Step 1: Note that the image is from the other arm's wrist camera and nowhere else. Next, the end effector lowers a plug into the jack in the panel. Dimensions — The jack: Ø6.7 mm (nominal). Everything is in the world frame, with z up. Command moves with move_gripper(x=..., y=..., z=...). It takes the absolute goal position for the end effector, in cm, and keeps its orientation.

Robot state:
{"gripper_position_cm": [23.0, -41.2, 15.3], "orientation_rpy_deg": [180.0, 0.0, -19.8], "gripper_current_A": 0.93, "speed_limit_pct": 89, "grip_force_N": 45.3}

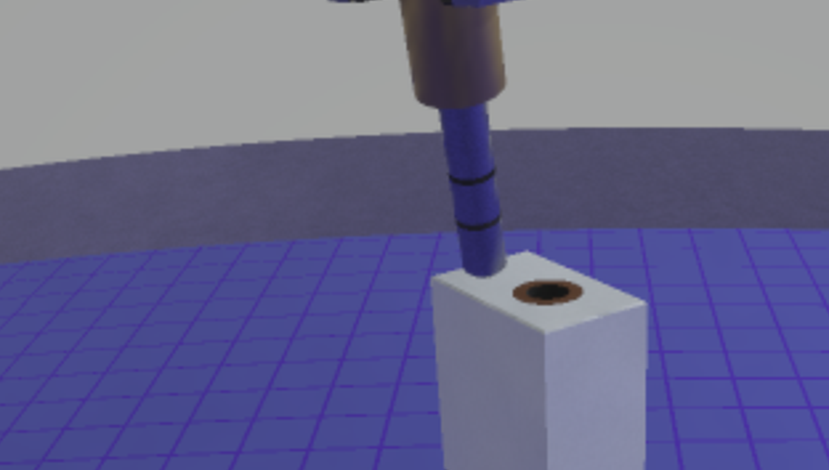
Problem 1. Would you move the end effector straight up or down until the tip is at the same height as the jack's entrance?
move_gripper(x=23.0, y=-41.2, z=14.6)
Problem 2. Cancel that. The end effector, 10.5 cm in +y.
move_gripper(x=23.0, y=-30.7, z=15.3)
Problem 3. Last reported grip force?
45.3 N
